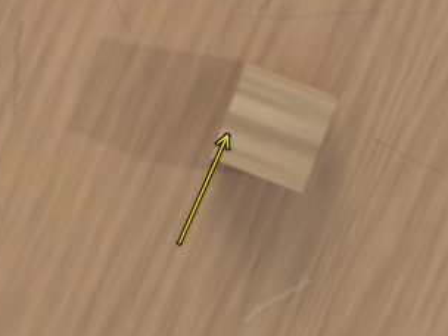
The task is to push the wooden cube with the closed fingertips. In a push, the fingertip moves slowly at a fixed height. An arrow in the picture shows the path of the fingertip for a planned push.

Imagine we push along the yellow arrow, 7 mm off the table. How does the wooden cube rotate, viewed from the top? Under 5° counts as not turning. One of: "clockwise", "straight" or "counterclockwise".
clockwise
